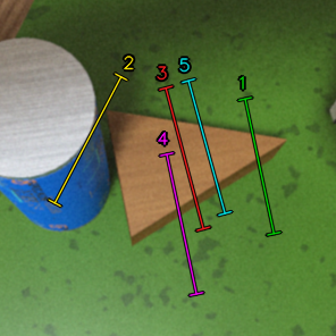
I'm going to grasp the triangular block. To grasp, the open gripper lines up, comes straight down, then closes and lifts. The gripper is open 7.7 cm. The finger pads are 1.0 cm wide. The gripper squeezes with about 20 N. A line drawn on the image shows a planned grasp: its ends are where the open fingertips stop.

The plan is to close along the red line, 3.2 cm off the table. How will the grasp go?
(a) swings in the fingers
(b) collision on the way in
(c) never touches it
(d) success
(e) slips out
d
